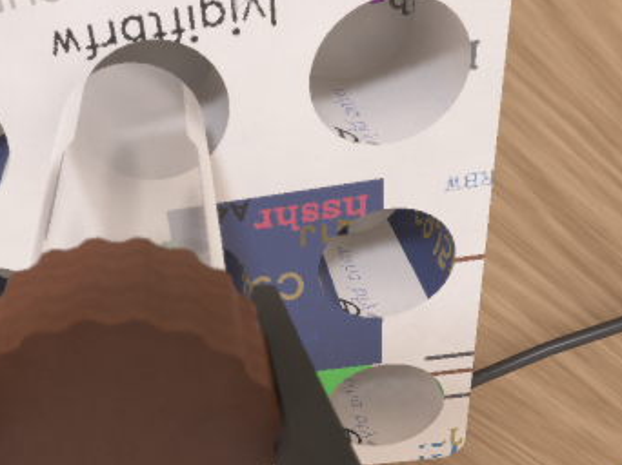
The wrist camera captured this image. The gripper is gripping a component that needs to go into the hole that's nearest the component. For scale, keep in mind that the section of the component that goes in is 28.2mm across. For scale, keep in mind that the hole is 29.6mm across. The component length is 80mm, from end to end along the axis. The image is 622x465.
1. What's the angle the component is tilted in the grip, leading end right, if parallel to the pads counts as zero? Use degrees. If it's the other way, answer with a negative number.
1
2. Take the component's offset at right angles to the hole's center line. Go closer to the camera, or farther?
Closer.
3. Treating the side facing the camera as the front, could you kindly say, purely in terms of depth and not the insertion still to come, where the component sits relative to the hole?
Behind it
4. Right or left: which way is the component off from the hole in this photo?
It's off to the left.
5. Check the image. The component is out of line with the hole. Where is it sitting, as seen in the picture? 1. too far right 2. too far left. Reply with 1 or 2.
2
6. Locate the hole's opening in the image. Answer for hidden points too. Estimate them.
(153, 113)
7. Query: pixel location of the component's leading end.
(132, 130)
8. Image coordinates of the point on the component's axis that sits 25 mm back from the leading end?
(129, 193)
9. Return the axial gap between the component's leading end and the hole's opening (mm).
2.5
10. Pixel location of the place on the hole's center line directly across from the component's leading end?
(154, 118)
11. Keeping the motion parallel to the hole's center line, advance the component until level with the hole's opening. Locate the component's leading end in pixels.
(132, 125)
